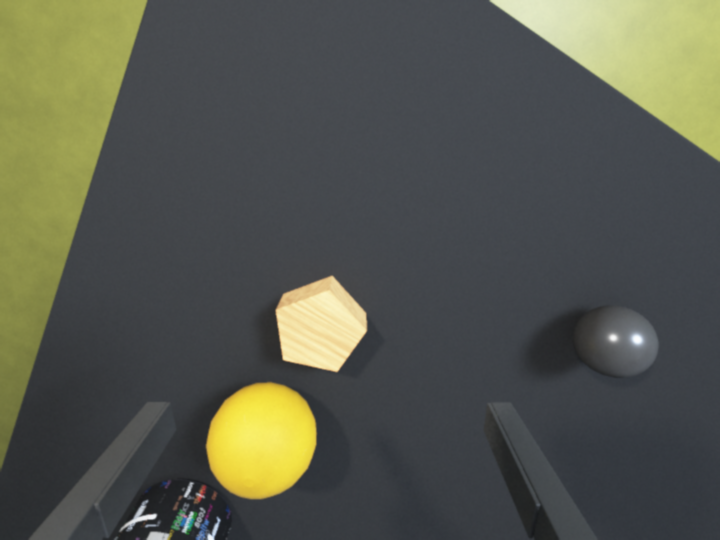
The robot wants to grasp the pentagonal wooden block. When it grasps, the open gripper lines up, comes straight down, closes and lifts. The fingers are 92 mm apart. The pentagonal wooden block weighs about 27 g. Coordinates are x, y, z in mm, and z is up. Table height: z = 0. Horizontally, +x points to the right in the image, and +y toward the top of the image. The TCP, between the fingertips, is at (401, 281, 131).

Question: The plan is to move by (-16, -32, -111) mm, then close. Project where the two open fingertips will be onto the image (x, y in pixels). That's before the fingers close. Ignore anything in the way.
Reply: (242, 331) and (395, 331)

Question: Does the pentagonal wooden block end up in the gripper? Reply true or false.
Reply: true
